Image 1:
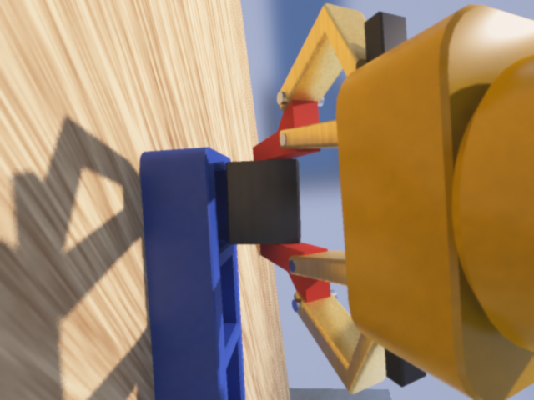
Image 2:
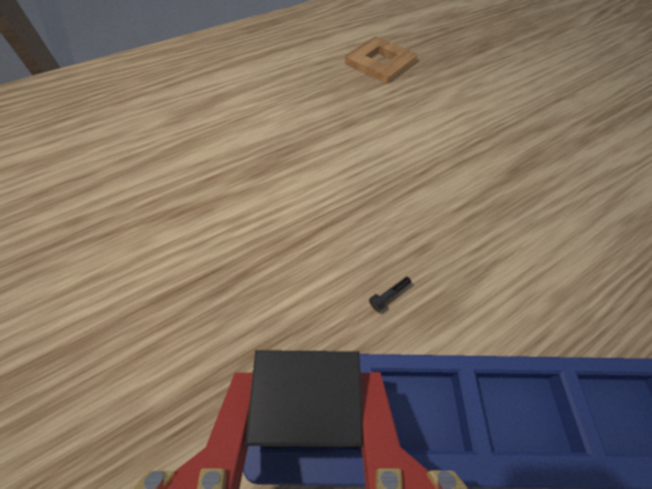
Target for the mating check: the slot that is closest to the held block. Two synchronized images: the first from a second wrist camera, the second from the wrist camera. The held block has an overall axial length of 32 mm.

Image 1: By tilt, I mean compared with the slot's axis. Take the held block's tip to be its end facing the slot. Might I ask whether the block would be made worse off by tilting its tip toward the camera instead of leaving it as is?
No

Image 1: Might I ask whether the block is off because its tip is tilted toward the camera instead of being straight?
No

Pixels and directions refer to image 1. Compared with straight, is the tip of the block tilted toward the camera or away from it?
The tip is tilted 1.6° away from the camera.

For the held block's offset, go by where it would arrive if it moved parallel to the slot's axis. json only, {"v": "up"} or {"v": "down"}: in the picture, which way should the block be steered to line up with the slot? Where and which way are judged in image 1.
{"v": "down"}

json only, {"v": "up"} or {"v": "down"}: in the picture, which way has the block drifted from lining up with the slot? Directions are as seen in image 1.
{"v": "up"}

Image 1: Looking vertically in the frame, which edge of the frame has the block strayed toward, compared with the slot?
The top edge
